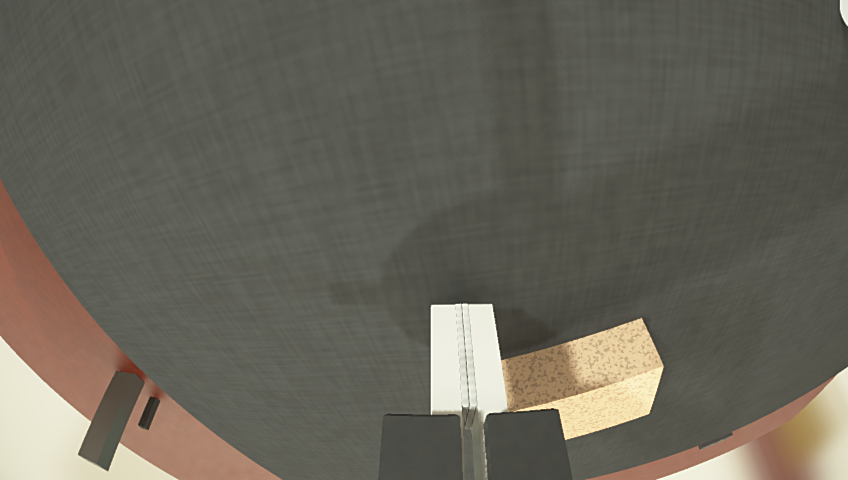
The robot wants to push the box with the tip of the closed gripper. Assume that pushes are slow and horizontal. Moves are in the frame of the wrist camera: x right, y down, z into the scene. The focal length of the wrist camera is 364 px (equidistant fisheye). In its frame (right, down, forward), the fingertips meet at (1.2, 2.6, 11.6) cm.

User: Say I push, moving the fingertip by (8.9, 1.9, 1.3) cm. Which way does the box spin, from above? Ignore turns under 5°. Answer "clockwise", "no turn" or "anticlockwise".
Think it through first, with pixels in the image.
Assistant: The push goes from (460, 319) to (659, 344).
In the image, it goes mostly right.
The center of mass is at (573, 393). Projected to the push's height, it's at (571, 386).
The push's line passes above the center of mass.
Pushing right, above the center of mass, turns it clockwise.
Answer: clockwise
